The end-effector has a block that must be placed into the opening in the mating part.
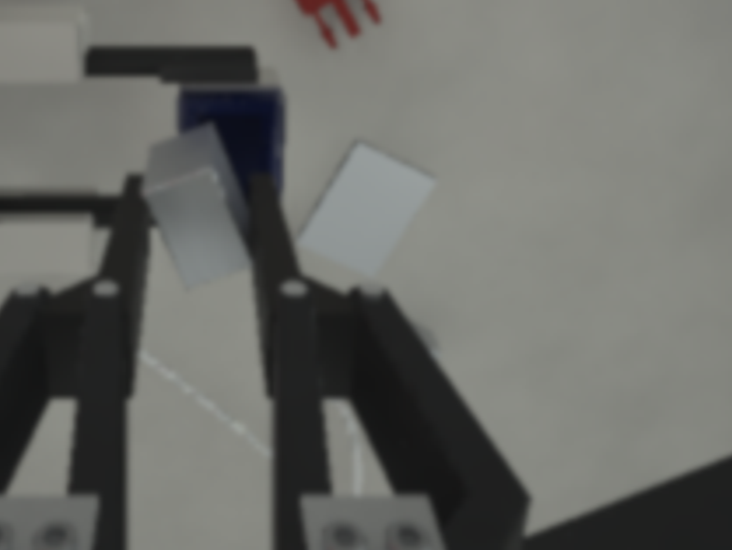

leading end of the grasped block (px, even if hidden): (200,177)
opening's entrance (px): (230,167)
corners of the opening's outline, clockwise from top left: (196,118), (266,118), (263,214), (197,214)
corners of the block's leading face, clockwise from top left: (152,145), (210,124), (246,208), (189,228)
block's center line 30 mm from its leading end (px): (198,224)
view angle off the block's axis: 23°
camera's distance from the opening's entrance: 23.0 cm
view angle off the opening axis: 22°
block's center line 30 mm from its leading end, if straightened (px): (200,223)
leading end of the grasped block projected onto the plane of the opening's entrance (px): (200,174)

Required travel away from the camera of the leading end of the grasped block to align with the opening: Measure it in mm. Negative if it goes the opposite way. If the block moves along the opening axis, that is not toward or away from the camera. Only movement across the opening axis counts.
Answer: -1.8

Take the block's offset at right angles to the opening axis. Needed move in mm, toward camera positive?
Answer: 1.8 mm

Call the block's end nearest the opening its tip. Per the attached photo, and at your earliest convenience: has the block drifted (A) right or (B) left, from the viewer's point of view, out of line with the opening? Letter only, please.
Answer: B

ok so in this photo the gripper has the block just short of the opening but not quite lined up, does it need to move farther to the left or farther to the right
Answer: farther to the right

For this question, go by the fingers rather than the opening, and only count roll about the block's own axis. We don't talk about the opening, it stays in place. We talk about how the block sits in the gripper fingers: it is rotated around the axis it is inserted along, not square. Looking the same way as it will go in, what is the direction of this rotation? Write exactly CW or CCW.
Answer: CCW

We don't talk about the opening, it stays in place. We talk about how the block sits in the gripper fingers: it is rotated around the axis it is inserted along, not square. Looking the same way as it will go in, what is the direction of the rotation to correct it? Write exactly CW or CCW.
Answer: CW

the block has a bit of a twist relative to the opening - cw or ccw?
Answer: ccw

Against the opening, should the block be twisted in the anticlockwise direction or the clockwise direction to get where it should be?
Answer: clockwise

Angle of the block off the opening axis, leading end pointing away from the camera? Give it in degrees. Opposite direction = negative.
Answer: 0

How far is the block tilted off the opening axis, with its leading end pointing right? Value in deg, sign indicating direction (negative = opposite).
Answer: 1
